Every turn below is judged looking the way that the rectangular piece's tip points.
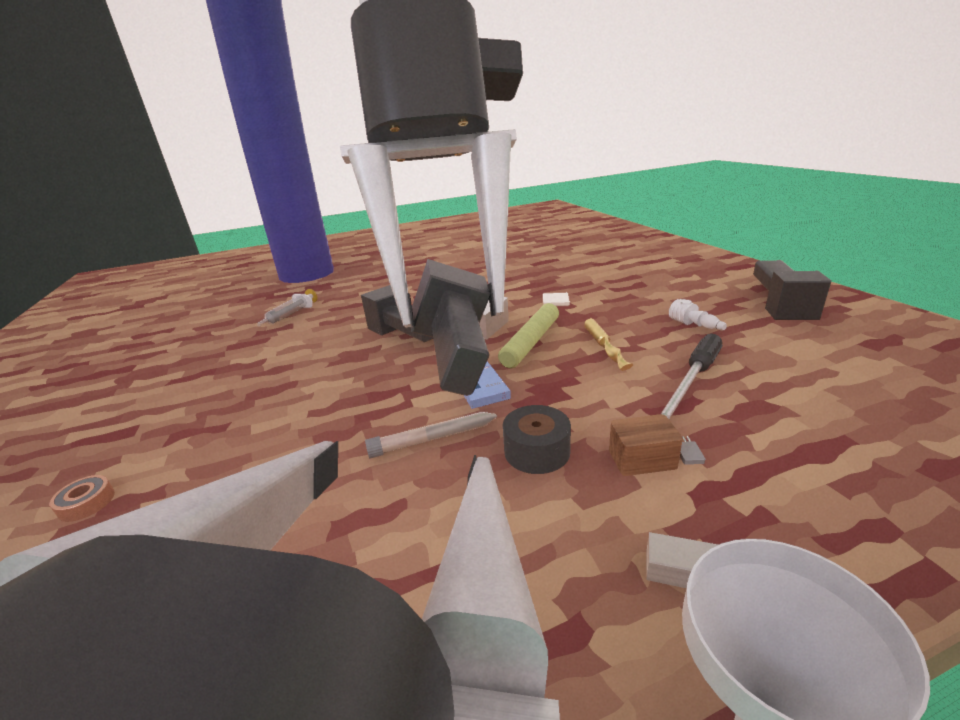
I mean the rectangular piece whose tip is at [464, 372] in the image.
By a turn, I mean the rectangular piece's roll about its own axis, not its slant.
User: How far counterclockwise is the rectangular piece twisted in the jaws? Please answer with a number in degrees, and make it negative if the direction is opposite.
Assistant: 25
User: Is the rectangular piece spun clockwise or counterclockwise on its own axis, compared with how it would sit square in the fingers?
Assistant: Counterclockwise
